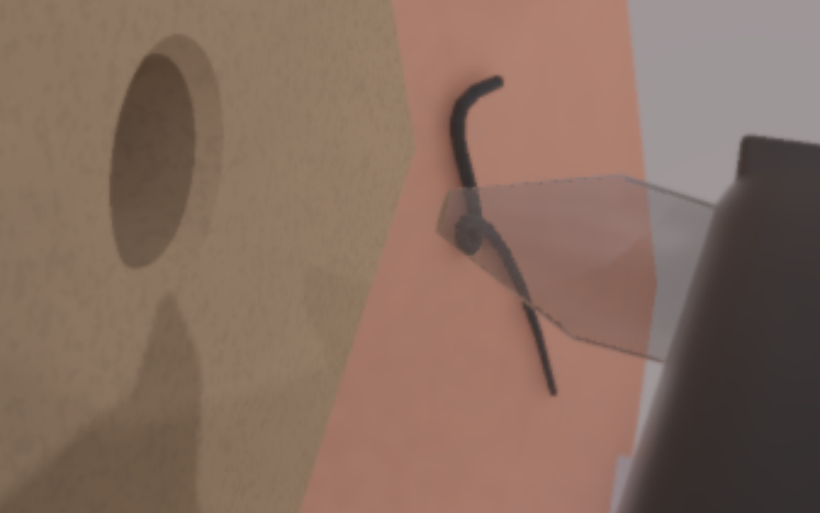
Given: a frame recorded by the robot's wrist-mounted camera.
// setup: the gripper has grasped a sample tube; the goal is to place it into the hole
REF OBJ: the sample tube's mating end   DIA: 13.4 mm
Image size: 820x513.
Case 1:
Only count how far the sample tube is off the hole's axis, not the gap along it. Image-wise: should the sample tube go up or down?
Up

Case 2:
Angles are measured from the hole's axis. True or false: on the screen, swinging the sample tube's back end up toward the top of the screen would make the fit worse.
False

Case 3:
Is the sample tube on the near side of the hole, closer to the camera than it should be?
No

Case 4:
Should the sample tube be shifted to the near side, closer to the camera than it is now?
Yes

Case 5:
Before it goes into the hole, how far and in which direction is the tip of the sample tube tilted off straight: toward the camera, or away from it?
18.2° toward the camera

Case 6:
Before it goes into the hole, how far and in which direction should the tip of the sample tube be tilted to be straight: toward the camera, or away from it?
18.2° away from the camera
